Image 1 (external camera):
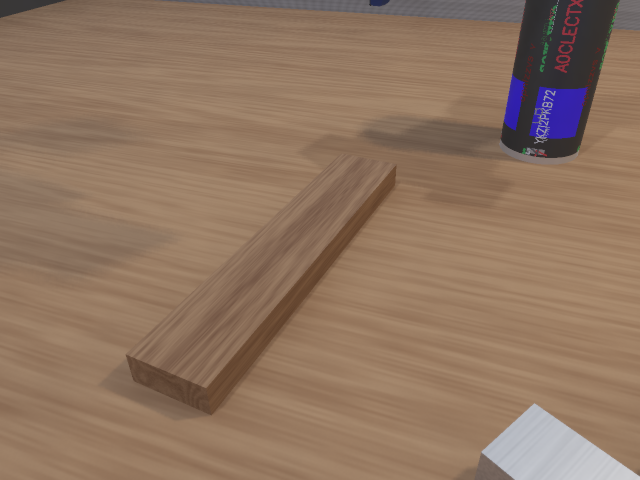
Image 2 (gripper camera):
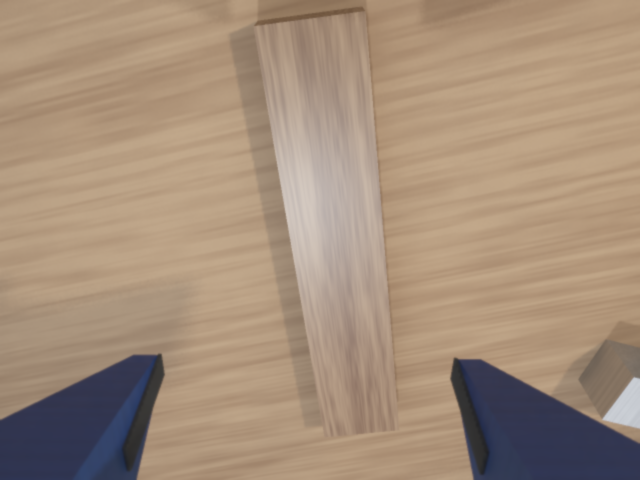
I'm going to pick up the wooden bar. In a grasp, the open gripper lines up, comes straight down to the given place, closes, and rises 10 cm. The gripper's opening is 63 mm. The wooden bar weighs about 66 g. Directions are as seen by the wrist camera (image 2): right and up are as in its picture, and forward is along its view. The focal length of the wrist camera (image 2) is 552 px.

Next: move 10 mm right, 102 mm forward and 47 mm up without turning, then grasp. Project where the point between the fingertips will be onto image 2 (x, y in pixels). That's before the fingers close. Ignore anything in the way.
[338, 191]

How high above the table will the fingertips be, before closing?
7 mm

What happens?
It's held firmly, and lifts cleanly.
